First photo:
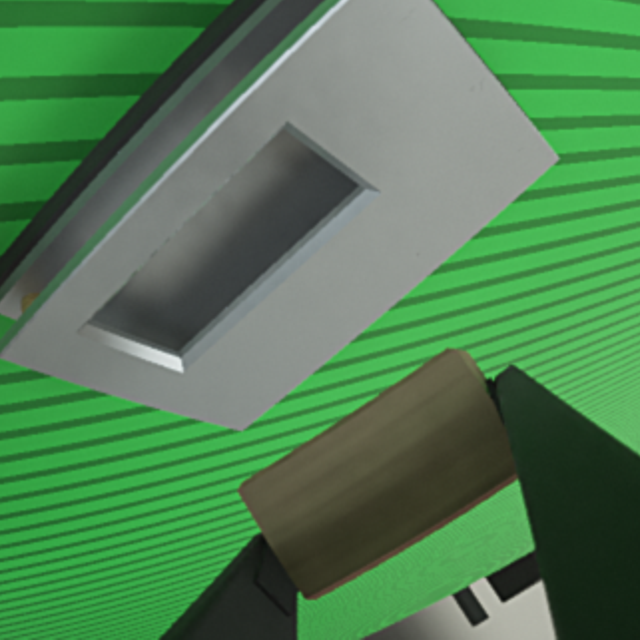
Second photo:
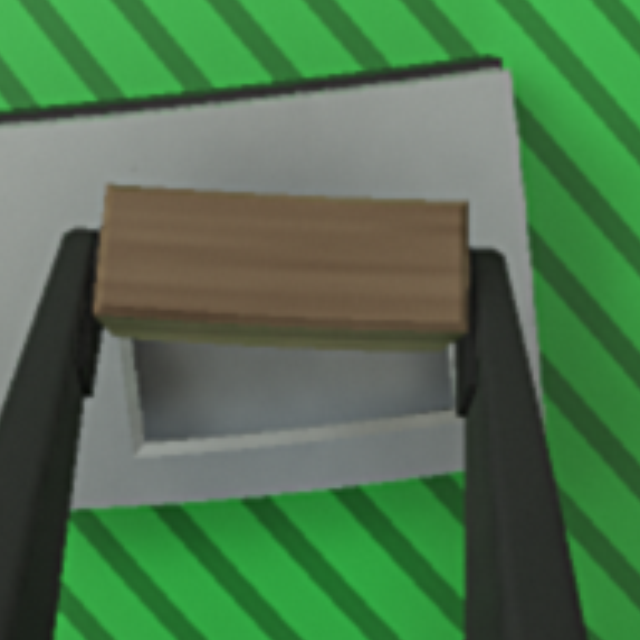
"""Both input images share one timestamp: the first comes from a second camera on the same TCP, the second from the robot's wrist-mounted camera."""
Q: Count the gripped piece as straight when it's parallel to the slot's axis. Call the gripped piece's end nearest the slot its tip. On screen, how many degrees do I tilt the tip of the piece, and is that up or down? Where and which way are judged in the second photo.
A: 21°, up
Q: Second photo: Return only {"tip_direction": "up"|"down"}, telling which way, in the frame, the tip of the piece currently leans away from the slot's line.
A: {"tip_direction": "down"}
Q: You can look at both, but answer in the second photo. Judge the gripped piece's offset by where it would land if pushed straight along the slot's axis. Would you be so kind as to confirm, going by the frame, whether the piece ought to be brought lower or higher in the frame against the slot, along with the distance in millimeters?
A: Lower, 16.8 mm
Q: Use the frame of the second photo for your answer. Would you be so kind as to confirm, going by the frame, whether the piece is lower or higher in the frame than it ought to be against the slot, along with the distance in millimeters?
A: Higher, 16.8 mm
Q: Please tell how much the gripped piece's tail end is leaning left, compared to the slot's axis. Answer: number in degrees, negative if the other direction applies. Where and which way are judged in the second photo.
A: -1
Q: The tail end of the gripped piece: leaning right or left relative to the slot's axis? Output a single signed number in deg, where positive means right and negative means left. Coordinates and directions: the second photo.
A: 1
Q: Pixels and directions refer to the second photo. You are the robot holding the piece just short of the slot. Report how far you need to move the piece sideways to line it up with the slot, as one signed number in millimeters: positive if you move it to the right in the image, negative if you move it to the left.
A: +2.0 mm
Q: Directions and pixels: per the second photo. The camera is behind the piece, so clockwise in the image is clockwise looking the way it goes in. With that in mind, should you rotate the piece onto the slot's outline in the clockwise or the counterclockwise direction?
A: Rotate it in the counterclockwise direction.
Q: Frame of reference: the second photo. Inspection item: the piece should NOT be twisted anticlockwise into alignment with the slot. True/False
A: False
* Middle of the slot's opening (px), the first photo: (226, 264)
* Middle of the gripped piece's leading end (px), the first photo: (352, 417)
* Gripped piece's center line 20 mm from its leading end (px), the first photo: (423, 524)
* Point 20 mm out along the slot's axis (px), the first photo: (266, 361)
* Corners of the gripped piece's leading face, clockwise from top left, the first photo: (241, 482), (447, 347), (459, 350), (272, 473)
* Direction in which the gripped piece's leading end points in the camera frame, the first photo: [-0.54, -0.76, 0.37]
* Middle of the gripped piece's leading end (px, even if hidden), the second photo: (279, 290)
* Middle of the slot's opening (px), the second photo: (292, 365)
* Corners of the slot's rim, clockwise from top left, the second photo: (125, 311), (442, 276), (455, 412), (143, 446)
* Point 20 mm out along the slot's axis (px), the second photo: (294, 404)
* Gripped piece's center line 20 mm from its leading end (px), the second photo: (284, 260)
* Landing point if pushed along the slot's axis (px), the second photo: (279, 254)
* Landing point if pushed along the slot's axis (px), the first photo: (293, 296)
